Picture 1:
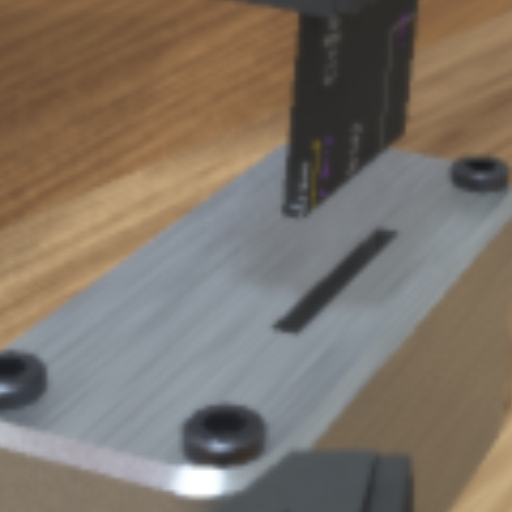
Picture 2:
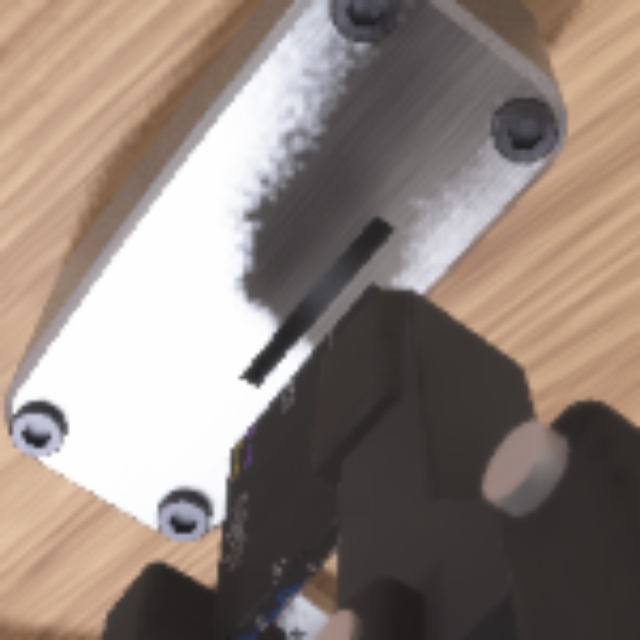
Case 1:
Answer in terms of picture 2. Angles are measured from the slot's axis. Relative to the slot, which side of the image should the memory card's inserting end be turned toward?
Right
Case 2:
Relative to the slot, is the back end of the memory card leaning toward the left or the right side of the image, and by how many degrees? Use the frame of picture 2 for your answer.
Toward the right side, 2 degrees
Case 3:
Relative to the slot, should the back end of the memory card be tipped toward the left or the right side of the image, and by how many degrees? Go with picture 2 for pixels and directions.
Toward the left side, 2 degrees
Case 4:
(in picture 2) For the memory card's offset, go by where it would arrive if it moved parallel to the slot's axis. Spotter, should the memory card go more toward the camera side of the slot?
Yes
